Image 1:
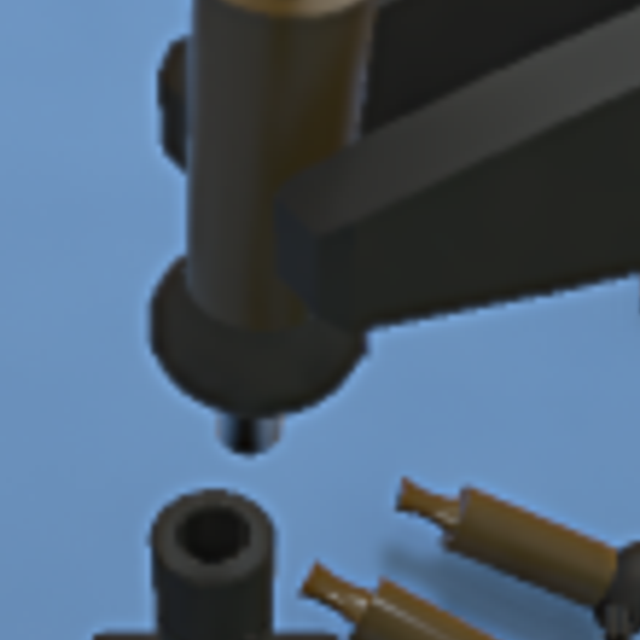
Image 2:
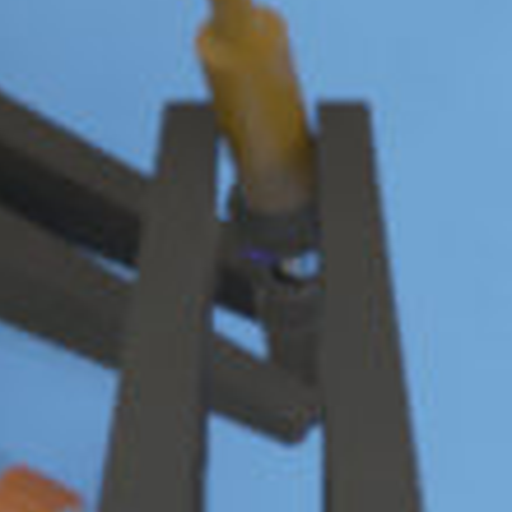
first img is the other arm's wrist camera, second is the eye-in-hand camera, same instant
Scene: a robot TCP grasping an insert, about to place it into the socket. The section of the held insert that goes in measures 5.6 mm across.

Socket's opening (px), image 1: (212, 533)
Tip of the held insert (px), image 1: (248, 429)
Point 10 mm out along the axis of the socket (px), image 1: (211, 451)
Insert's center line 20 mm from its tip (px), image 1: (262, 250)
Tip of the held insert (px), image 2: (302, 259)
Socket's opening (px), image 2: (288, 266)
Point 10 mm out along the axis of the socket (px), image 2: (283, 223)
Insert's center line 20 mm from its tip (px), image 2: (276, 166)
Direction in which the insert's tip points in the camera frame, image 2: [0.19, 0.74, 0.64]
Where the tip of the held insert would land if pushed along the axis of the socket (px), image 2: (305, 293)
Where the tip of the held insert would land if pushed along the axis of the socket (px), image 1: (247, 495)
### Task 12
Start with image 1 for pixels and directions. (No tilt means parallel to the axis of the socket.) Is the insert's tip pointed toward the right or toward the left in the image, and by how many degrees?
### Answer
Toward the left, 2°
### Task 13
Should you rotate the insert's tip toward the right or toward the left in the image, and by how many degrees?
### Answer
Toward the right, 2°
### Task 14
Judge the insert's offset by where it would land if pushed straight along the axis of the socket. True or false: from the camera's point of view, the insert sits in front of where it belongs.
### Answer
False
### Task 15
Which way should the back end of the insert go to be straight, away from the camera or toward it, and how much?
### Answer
Away from the camera, 5 degrees.
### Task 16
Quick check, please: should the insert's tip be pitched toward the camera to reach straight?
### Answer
Yes
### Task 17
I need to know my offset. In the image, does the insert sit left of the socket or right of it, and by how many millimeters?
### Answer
Right of it, 3 mm
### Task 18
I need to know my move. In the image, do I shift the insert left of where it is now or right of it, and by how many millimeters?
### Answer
Left of it, 3 mm
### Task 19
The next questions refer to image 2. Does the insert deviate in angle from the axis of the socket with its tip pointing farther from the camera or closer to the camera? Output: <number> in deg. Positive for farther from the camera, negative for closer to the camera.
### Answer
-1
